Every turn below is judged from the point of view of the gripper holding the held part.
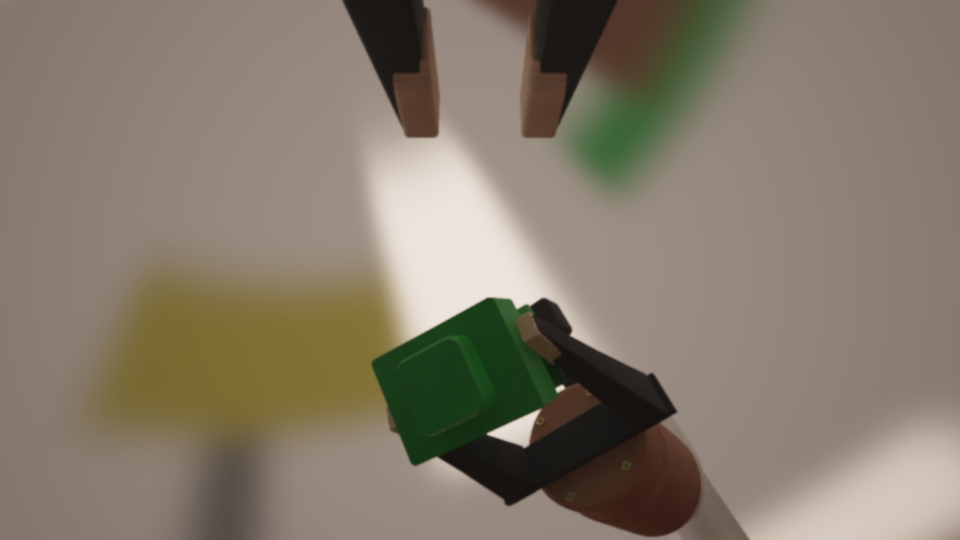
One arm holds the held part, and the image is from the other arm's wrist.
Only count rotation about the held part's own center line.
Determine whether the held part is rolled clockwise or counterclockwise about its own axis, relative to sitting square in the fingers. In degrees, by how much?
6° counterclockwise

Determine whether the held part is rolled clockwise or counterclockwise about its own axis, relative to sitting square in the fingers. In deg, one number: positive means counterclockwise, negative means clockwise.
6
